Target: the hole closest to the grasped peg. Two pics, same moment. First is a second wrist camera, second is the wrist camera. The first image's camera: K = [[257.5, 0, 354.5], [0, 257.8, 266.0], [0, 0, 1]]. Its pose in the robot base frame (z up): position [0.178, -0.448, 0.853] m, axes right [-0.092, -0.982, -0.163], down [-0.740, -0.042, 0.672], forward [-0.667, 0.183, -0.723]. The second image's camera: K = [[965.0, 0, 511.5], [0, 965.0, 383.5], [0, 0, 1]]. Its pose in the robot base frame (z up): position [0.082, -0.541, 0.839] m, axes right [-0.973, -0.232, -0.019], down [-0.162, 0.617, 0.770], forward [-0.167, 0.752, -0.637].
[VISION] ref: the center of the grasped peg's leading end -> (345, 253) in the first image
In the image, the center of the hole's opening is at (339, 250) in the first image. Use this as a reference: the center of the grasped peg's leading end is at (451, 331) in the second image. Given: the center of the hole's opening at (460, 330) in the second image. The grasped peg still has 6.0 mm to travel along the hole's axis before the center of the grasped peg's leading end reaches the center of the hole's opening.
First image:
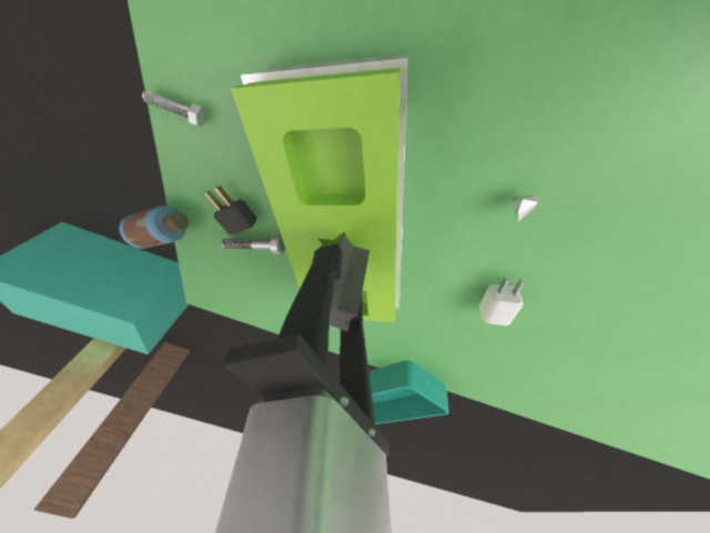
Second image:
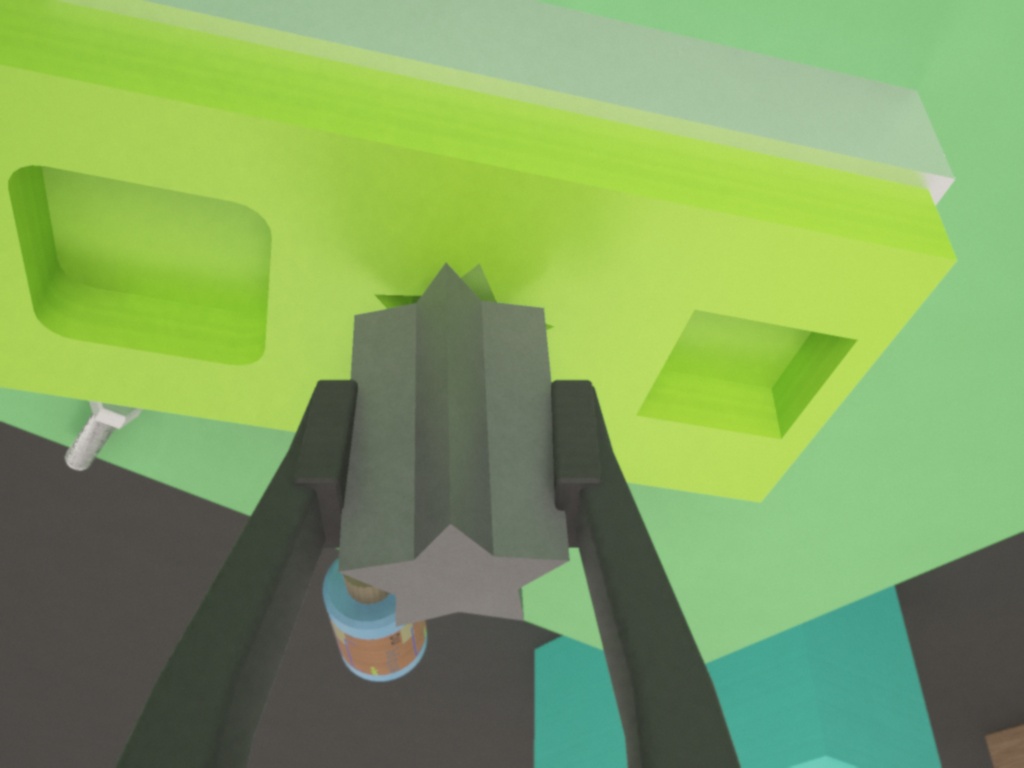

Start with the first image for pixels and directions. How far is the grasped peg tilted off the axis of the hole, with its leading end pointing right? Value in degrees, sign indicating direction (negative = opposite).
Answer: -1.1
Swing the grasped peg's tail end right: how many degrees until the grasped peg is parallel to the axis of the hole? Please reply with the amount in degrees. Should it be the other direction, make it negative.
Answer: -1.1
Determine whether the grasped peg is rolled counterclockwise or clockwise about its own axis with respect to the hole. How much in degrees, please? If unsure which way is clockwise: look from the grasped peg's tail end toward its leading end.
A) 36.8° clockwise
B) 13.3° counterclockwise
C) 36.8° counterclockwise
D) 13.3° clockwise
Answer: B
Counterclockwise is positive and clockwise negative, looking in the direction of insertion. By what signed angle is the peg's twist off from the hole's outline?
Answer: +13.3°
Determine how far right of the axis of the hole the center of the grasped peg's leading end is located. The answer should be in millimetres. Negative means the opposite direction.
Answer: 4
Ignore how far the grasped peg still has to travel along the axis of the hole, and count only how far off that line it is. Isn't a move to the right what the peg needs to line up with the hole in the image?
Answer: No
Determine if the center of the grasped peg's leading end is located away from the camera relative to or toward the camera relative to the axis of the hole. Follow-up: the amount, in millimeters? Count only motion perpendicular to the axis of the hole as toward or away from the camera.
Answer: Toward, 4 mm
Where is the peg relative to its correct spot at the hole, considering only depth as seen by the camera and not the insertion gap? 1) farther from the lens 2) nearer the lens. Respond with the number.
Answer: 2
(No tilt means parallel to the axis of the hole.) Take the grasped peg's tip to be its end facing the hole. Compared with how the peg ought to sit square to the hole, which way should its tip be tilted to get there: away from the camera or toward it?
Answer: Away from the camera
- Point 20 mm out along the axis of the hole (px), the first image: (333, 269)
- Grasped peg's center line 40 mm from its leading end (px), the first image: (332, 299)
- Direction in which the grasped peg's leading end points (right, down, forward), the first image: [0.16, -0.73, 0.67]
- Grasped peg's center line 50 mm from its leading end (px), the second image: (455, 573)
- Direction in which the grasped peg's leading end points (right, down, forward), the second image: [-0.05, -0.79, 0.62]
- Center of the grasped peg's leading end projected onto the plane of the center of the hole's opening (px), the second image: (452, 308)
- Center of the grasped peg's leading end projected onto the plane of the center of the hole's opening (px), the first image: (346, 248)
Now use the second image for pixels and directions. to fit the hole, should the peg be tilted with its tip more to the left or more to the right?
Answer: right
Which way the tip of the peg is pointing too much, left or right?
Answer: It points too much to the left.
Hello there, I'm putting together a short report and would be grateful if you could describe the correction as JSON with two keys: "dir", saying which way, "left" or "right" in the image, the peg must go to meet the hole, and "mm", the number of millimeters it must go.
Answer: {"dir": "right", "mm": 2}
